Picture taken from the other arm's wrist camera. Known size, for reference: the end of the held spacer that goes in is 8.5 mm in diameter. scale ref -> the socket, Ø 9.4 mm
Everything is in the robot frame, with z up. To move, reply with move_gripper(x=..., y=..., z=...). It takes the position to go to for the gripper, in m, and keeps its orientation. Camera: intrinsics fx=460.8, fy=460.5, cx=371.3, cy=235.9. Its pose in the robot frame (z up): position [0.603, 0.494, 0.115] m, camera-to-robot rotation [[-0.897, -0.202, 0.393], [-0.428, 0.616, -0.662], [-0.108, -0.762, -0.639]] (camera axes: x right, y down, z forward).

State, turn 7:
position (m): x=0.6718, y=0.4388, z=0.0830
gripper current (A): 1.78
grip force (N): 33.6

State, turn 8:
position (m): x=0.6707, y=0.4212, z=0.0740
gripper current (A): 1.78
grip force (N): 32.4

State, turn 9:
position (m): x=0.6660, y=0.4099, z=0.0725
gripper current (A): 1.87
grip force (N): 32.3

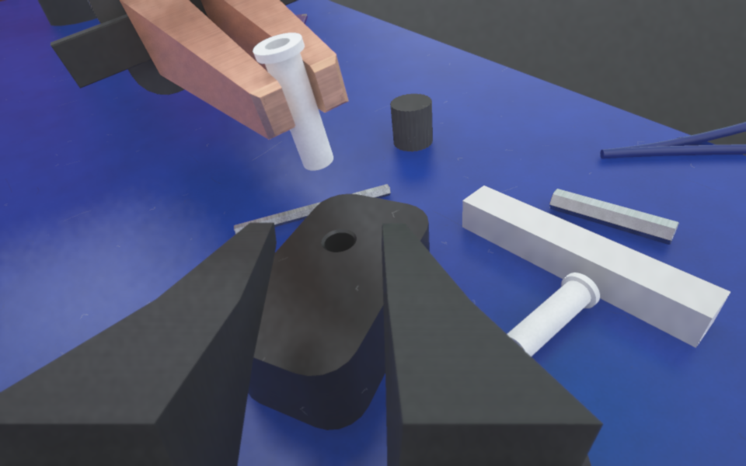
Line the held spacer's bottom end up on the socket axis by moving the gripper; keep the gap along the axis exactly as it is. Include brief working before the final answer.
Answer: Now at x=0.6660, y=0.4099, z=0.0725
Move by x=-0.0024, y=0.0013, z=0.0000
x: 0.6660 - 0.0024 = 0.6636
y: 0.4099 + 0.0013 = 0.4112
z: 0.0725 + 0.0000 = 0.0725
=> move_gripper(x=0.6636, y=0.4112, z=0.0725)
